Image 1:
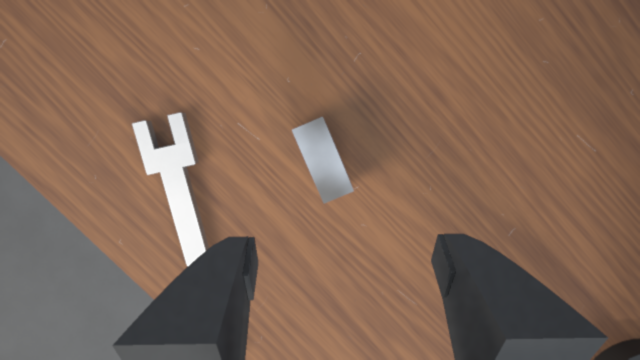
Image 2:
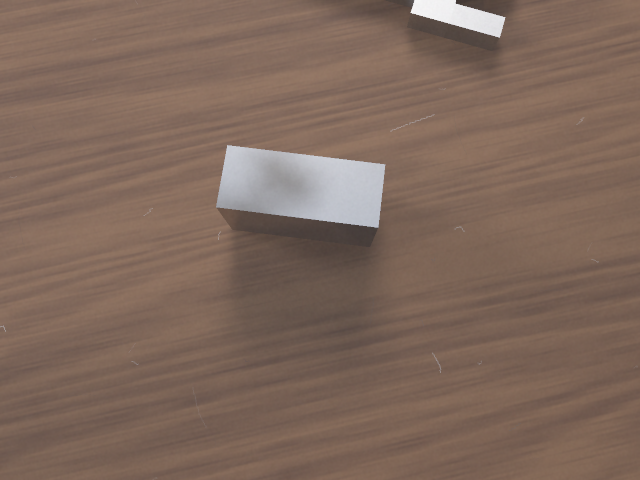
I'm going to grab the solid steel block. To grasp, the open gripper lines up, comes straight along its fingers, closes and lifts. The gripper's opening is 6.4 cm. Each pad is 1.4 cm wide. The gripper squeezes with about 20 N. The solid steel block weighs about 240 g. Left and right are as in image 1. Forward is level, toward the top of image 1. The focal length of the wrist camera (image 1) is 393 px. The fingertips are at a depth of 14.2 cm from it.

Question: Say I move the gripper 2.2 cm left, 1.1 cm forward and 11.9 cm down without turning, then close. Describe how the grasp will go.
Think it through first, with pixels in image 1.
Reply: Open fingertips: [250, 174] and [347, 173]
Their height above the table: 2.0 cm
Way in: a finger hits the solid steel block at [349, 192].
Answer: A finger hits the solid steel block on the way in.

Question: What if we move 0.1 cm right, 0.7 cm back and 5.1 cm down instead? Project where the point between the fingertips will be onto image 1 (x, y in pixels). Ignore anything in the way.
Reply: [339, 229]

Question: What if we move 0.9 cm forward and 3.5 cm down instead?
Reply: [339, 202]
